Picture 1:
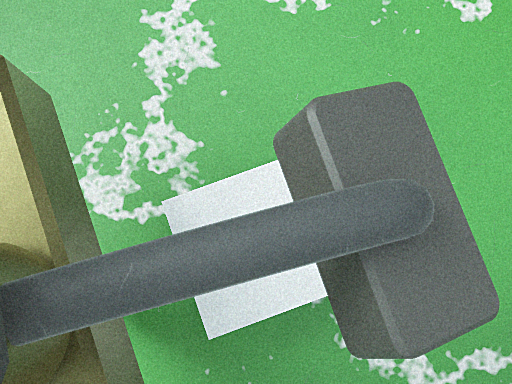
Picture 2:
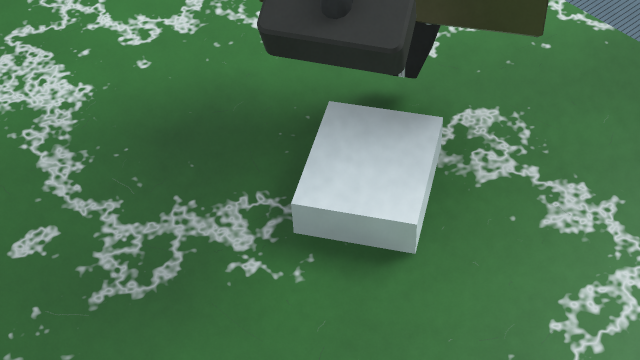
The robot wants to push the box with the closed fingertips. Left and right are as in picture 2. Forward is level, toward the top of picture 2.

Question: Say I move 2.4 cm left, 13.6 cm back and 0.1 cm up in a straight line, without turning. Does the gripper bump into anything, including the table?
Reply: Yes.
